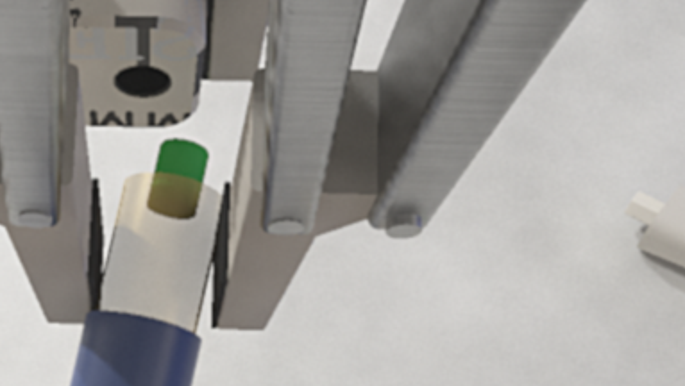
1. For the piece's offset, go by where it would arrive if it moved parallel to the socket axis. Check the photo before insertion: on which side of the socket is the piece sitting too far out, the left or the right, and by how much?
The right, 8.1 mm
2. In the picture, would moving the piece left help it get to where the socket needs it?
Yes
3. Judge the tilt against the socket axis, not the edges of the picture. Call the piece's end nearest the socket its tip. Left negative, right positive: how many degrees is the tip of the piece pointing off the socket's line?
10°
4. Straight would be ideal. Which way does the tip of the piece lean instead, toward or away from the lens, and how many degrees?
Toward the lens, 6°
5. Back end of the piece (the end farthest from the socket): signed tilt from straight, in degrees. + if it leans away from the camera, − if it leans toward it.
6°
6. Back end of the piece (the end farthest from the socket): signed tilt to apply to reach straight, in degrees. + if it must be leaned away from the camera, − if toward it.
-6°
